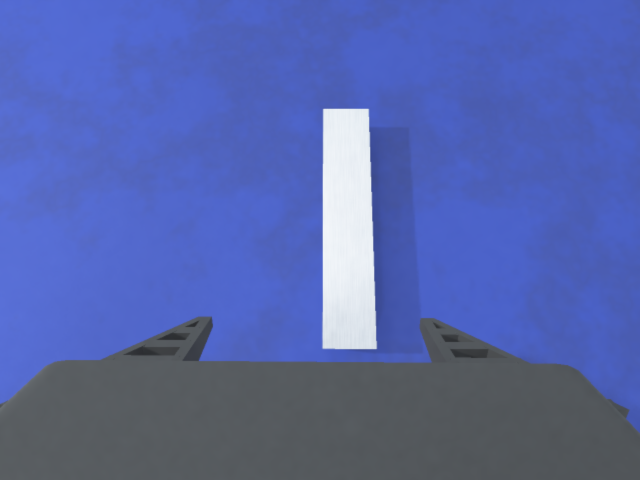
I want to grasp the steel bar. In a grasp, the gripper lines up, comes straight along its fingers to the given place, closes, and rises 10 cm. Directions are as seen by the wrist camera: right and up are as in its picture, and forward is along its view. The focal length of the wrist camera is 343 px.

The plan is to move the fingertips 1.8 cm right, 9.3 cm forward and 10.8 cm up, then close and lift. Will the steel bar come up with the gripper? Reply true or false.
false

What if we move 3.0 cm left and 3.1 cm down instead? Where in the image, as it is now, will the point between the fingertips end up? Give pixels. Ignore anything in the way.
(235, 406)

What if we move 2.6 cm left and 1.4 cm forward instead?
(251, 313)

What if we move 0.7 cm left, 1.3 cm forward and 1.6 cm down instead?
(298, 353)

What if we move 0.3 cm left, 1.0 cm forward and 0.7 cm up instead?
(308, 299)
